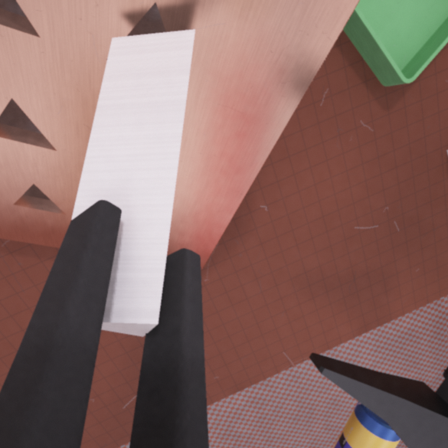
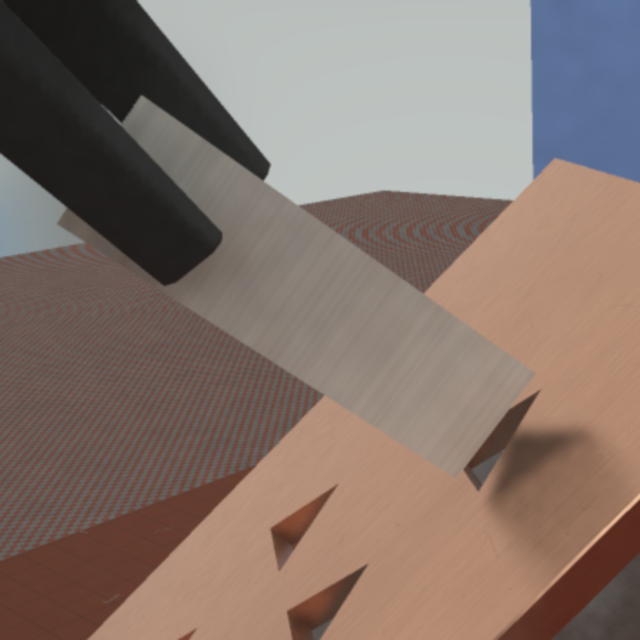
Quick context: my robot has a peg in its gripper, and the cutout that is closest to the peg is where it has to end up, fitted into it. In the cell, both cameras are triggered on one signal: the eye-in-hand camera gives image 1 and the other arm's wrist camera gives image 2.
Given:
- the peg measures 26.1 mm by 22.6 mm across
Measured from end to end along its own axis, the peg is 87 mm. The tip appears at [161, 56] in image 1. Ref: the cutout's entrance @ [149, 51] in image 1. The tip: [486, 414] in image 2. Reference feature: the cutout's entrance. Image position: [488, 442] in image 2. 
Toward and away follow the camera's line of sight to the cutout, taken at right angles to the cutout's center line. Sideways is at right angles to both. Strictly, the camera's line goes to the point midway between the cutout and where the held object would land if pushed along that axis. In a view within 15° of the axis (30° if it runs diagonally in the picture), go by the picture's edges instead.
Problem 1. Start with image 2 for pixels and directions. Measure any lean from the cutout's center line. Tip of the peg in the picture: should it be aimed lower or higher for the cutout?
lower

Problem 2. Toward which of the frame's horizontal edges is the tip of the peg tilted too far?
Toward the top edge

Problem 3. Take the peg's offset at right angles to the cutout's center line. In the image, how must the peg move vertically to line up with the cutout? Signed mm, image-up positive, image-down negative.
-3.9 mm

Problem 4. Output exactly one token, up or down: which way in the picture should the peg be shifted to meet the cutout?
down

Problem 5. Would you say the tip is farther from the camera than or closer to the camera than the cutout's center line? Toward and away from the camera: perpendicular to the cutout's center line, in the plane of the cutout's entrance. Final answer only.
closer

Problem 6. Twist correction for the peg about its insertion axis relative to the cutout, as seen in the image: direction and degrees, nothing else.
counterclockwise 32°

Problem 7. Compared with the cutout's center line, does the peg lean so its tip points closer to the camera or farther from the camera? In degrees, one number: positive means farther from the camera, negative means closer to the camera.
0
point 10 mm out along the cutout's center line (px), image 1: [145, 70]
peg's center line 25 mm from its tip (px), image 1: [151, 120]
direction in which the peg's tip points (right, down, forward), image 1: [0.05, -0.95, 0.30]
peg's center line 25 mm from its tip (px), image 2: [387, 347]
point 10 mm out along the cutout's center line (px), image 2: [455, 411]
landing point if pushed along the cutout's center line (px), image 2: [508, 434]
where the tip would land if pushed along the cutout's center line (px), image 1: [164, 44]

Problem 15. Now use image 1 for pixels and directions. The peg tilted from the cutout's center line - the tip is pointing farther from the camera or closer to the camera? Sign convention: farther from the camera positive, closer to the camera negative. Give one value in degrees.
-9

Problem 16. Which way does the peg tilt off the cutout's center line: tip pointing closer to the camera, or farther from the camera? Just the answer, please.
closer
